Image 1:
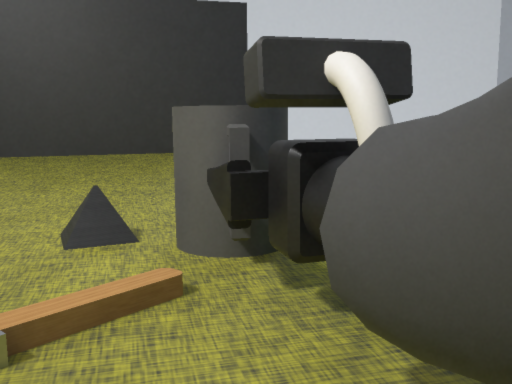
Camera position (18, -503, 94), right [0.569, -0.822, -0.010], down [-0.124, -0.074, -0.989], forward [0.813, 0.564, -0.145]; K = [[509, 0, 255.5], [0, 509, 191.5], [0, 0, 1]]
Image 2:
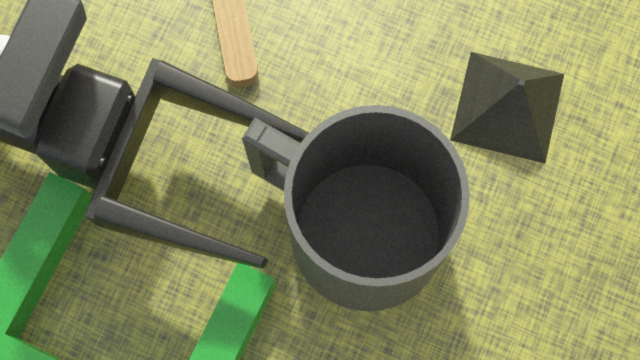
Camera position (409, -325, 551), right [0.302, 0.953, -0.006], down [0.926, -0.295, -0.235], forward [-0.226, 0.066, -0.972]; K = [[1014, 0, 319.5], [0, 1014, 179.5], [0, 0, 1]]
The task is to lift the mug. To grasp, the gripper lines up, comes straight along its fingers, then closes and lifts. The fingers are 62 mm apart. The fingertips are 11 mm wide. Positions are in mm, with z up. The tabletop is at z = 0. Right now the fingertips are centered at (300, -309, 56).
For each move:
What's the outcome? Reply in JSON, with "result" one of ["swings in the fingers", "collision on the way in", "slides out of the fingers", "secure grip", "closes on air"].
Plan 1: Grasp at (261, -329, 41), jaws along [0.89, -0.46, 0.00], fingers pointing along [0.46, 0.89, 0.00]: {"result": "collision on the way in"}
